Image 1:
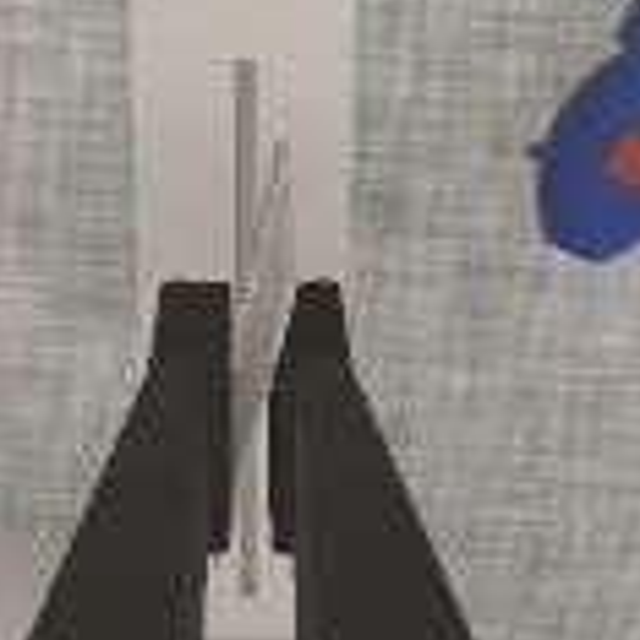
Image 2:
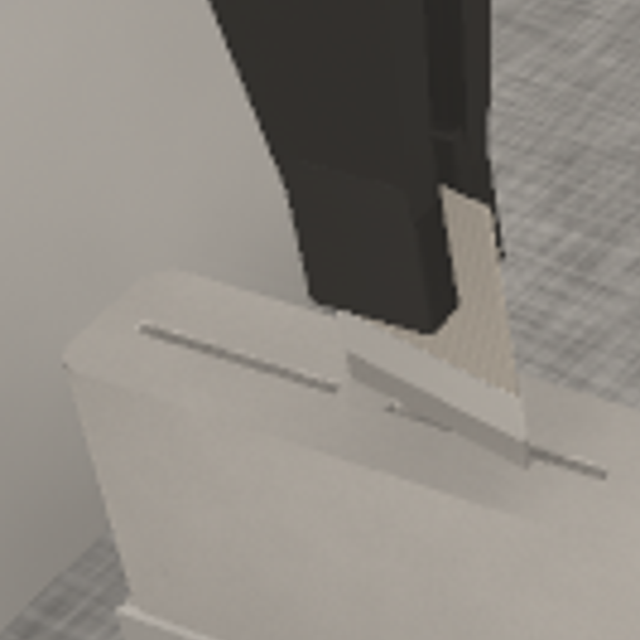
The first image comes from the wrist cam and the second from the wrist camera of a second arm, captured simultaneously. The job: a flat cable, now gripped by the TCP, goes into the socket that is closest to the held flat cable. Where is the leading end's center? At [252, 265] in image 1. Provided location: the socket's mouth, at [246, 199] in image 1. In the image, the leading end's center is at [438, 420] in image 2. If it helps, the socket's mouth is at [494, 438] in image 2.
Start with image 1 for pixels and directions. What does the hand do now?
Roll the flat cable 12 degrees counterclockwise, as seen from its tail end. Shift the flat cable 1 mm left and 7 mm closer to the camera. Then guide it straight in.
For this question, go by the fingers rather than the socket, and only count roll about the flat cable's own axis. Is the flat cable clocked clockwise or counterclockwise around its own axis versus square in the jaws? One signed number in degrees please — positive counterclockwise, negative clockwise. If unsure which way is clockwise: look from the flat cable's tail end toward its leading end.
-12
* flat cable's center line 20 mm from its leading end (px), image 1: [252, 358]
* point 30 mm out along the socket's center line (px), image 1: [240, 328]
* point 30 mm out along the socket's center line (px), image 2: [464, 213]
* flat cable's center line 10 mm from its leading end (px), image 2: [425, 349]
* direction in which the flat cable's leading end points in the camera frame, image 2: [0.07, 0.70, 0.72]
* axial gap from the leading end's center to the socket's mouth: 1 mm
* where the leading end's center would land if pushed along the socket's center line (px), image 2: [439, 424]
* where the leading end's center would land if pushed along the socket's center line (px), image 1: [252, 263]
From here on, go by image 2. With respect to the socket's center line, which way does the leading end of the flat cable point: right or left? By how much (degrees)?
1 degree right
